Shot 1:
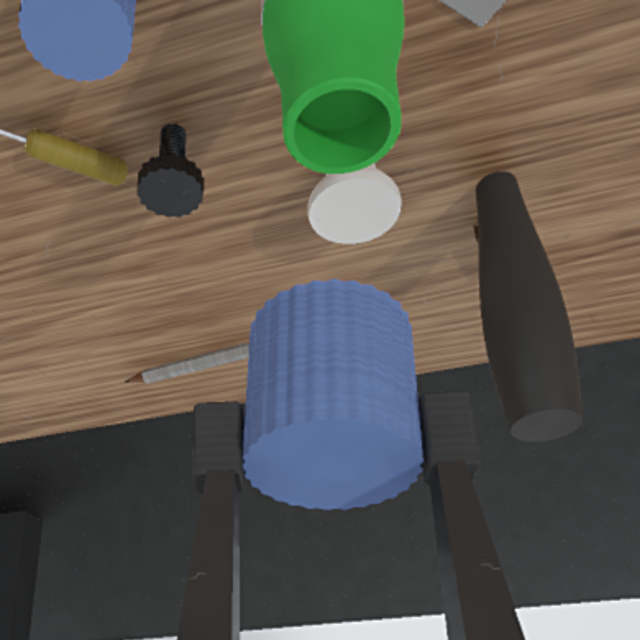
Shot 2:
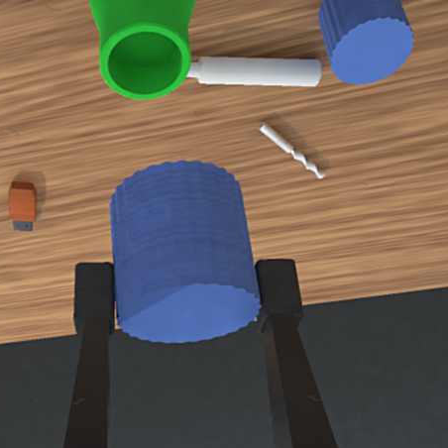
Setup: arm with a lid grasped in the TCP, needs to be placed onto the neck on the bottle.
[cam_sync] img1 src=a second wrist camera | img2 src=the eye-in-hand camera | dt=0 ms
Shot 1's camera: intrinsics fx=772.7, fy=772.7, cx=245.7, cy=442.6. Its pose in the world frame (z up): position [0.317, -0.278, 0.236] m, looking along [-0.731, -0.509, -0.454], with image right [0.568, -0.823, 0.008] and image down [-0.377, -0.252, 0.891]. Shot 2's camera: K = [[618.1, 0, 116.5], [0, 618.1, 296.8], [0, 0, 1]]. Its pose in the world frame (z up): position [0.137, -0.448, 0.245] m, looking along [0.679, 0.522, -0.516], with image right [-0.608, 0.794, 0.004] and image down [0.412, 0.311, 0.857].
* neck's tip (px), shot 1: [342, 130]
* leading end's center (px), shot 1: [329, 336]
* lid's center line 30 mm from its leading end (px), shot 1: [331, 465]
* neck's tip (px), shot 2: [145, 64]
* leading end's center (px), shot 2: [175, 201]
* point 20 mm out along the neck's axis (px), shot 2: [147, 112]
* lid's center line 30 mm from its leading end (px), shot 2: [188, 313]
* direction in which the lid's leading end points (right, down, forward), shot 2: [-0.05, -0.90, 0.43]
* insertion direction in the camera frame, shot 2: [0.00, -0.86, 0.52]
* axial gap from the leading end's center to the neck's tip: 54.2 mm
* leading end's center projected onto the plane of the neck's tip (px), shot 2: [165, 55]
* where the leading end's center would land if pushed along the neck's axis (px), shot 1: [316, 142]

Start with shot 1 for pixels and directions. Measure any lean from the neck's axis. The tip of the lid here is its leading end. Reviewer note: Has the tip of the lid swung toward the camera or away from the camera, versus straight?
The tip has swung 6° away from the camera.

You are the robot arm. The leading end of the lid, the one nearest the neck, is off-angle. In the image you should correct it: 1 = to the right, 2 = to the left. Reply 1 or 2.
2

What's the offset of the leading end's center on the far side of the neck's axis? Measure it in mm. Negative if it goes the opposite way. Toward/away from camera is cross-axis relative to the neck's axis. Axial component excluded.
+2.3

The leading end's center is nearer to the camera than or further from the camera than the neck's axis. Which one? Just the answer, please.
further
